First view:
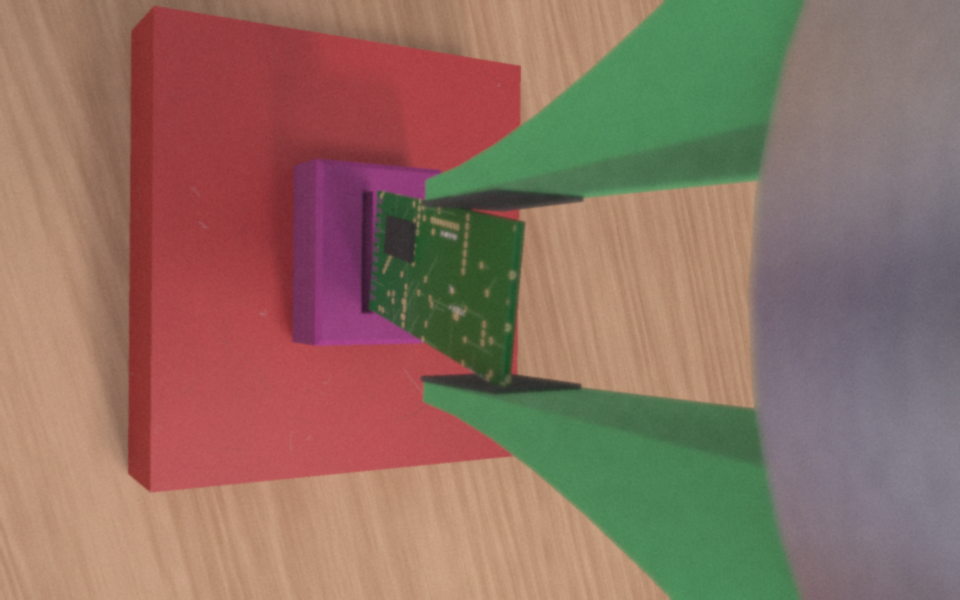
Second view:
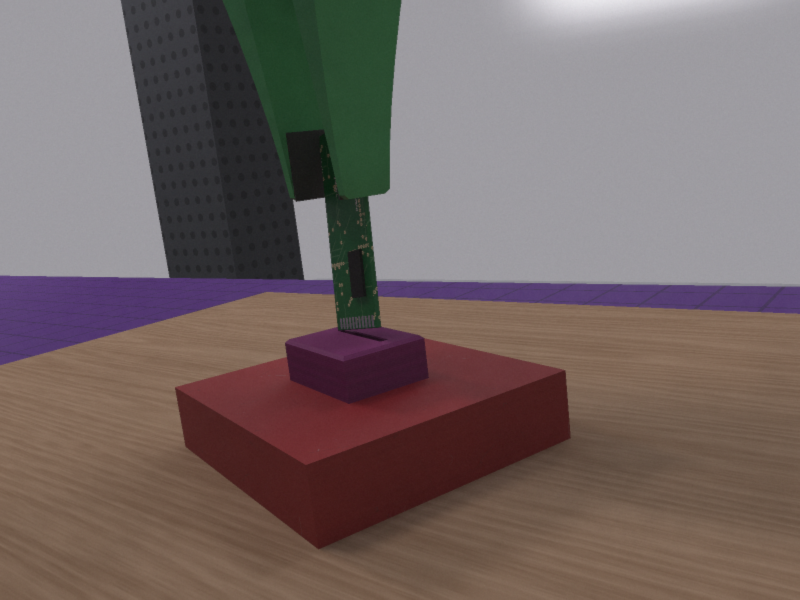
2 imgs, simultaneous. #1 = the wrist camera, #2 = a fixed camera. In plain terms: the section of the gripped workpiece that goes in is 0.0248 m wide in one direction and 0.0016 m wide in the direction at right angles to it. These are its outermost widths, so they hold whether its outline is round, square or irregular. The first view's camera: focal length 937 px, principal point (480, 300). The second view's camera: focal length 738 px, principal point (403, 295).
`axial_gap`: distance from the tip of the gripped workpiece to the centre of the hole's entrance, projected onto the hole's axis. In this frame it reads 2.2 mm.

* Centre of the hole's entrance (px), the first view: (367, 251)
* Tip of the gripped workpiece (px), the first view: (376, 250)
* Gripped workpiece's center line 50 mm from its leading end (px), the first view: (471, 289)
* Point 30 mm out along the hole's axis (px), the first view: (437, 246)
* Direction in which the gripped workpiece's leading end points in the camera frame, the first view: [-0.40, -0.17, 0.90]
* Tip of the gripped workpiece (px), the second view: (358, 329)
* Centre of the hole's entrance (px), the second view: (361, 334)
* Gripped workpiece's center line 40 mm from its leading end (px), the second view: (346, 204)
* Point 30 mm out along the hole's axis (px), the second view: (349, 242)
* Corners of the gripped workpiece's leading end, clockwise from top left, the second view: (337, 330), (342, 330), (381, 327), (376, 327)
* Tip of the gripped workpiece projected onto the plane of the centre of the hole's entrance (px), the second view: (359, 335)
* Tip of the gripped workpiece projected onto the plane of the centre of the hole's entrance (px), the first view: (372, 250)
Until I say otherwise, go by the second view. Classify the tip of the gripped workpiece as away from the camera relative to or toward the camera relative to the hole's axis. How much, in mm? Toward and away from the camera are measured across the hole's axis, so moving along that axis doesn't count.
Toward, 0.7 mm
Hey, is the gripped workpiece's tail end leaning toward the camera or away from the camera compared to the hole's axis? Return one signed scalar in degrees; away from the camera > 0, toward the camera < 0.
12
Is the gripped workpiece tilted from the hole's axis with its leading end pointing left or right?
Left
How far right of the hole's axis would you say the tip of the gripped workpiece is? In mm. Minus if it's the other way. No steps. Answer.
-0.8
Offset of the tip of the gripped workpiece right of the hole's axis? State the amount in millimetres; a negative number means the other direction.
-0.8
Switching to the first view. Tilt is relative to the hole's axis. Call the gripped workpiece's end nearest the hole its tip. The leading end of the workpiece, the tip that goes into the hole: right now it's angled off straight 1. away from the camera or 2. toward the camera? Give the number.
1
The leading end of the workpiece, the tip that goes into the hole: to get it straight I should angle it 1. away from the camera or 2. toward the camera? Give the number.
2
